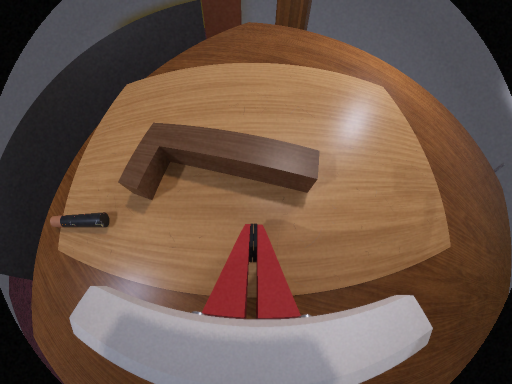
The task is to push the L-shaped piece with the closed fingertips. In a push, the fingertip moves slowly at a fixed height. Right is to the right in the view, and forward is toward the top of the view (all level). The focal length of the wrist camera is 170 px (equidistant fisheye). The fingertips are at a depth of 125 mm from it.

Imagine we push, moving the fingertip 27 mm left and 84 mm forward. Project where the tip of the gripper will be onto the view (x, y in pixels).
[226, 141]

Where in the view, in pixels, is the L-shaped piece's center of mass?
[203, 155]

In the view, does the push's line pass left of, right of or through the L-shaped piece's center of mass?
Right of it

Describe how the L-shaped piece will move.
It slides, and turns counterclockwise by about 25° (seen from above).
